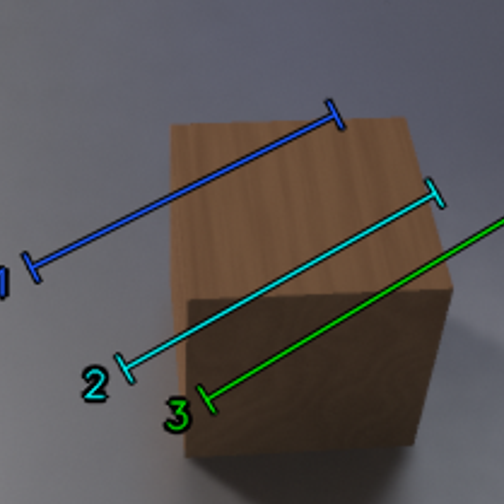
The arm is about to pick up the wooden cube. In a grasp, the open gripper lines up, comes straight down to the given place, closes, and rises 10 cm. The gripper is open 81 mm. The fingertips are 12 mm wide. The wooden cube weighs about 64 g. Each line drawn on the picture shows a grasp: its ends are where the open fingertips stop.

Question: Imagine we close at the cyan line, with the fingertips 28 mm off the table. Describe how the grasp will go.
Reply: It's held firmly, and lifts cleanly.
